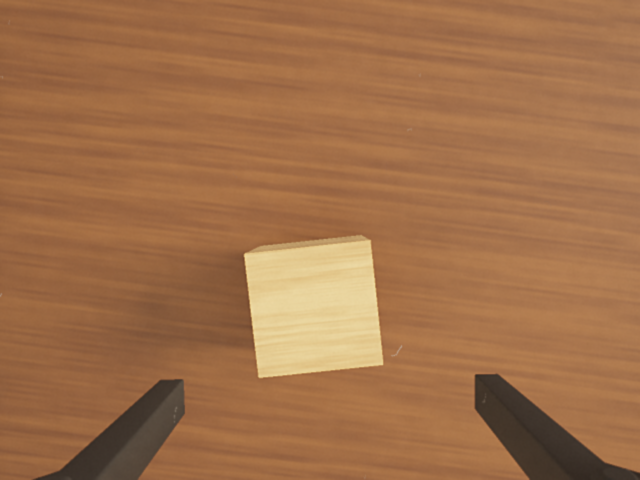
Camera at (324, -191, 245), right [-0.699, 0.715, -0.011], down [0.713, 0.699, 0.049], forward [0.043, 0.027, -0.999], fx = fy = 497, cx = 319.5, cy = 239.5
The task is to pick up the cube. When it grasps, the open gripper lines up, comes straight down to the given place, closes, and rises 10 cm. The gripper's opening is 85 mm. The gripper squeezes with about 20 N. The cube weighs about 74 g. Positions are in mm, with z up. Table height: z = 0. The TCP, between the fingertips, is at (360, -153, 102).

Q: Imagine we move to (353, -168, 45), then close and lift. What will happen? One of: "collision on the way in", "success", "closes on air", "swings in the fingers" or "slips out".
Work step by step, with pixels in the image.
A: Open fingertips: (209, 308) and (418, 304)
Their height above the table: 45 mm
Way in: clear.
The fingers overlap it by 5 mm from their tips.
Width at the pads: 50 mm
Once gripped, the pads press on it about 5° from head-on.
Weight: about 74 g
Center of mass: (315, 298), 0 mm horizontally from the middle of where it's gripped
The pads can hold that.
Answer: success
